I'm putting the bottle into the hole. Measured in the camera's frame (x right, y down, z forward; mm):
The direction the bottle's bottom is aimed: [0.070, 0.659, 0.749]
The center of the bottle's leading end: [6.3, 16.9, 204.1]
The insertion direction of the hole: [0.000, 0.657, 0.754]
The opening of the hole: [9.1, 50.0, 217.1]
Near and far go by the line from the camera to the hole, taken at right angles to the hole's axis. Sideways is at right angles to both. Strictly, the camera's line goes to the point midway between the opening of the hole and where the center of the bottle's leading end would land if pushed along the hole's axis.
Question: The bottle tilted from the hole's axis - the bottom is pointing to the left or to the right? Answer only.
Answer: Right

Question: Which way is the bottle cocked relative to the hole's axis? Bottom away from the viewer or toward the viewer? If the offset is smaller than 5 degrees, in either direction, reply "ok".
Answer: ok

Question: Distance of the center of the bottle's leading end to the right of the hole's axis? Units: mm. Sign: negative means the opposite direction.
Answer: -3.9

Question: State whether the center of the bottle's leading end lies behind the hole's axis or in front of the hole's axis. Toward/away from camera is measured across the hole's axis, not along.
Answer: Behind
